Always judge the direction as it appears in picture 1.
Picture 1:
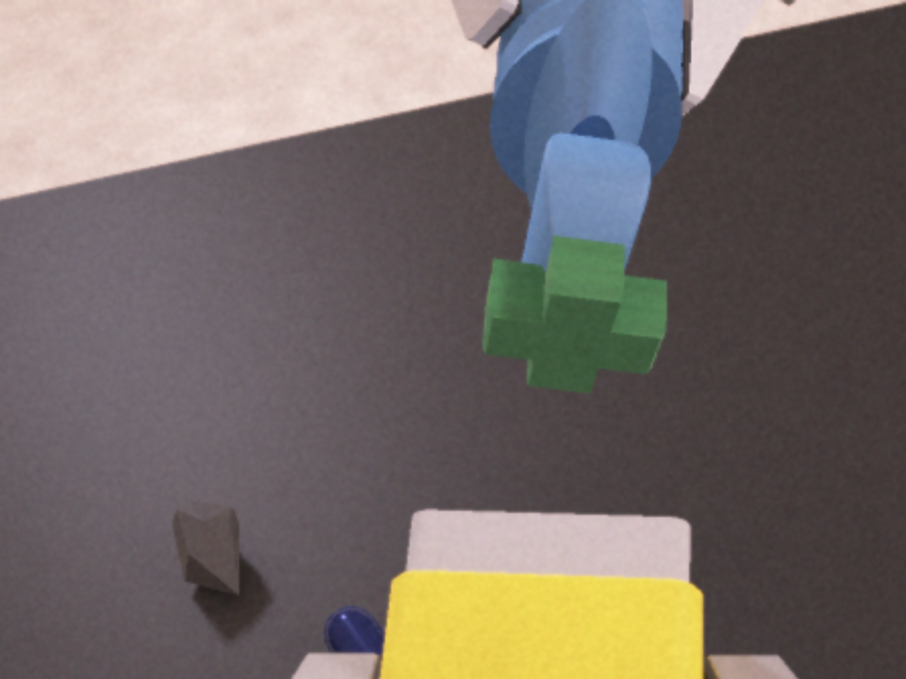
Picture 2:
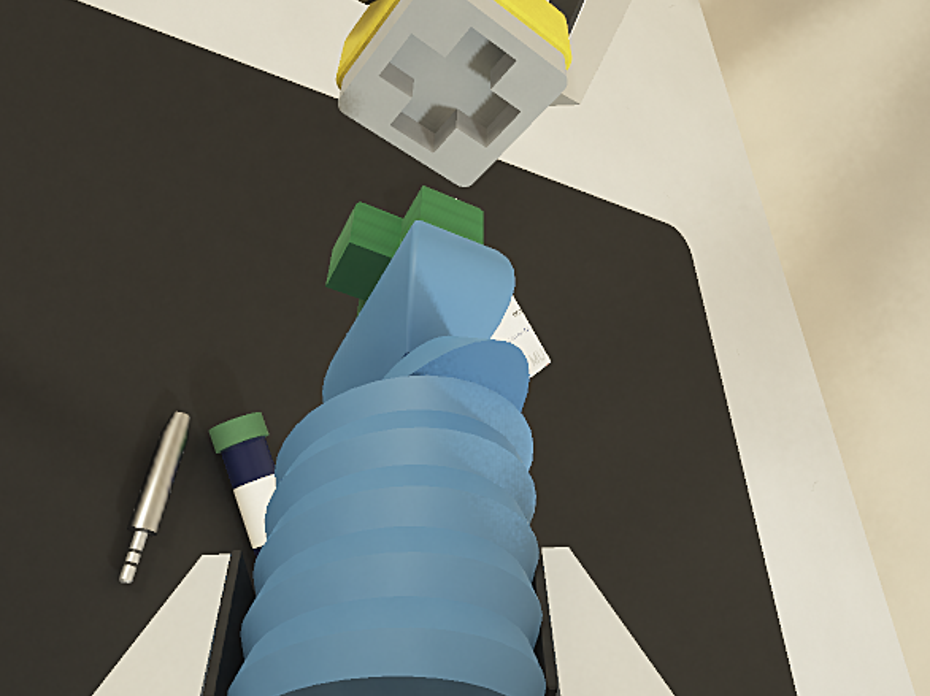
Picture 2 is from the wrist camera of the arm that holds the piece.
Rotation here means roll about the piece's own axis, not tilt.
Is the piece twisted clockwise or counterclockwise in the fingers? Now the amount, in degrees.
counterclockwise, 26°
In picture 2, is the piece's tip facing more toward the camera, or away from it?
away
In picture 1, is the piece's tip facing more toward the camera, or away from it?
toward
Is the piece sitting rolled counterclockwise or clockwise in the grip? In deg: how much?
counterclockwise, 26°
